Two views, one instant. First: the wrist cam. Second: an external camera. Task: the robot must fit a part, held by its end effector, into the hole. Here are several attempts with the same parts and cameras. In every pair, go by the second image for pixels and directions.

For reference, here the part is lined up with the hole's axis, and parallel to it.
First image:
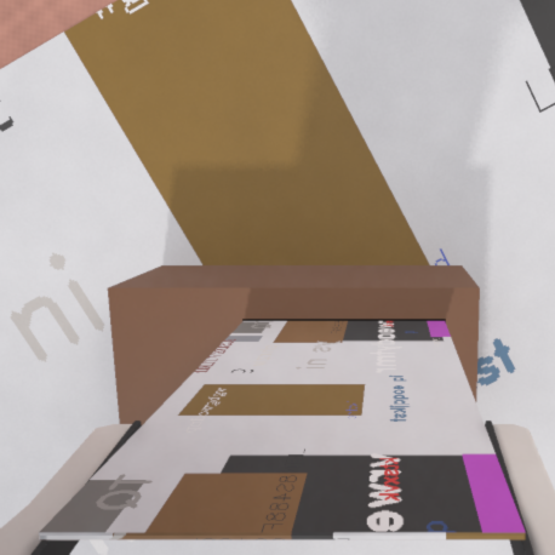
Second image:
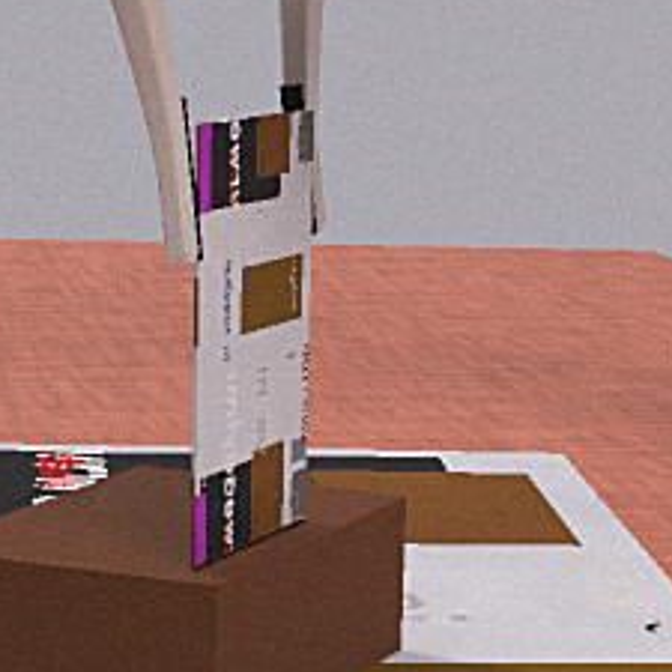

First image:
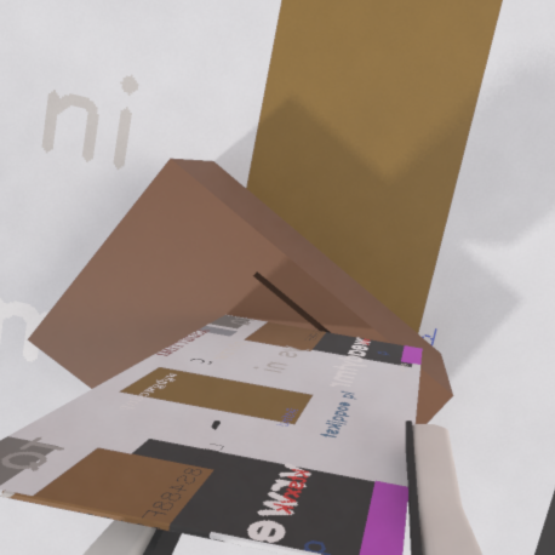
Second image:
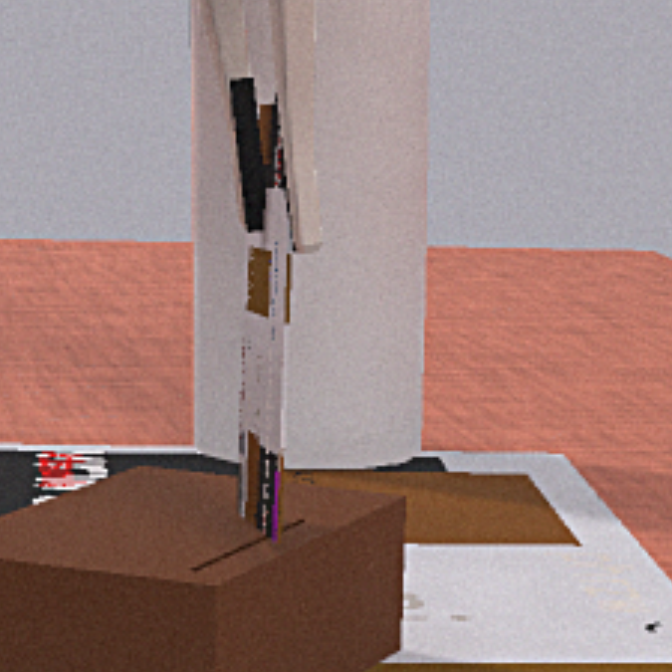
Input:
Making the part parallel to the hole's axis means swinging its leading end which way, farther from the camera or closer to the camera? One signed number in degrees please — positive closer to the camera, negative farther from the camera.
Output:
-6

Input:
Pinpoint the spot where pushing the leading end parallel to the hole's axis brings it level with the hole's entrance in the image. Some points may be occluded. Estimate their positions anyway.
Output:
(257, 541)

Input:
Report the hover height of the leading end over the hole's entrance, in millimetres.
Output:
2.9 mm
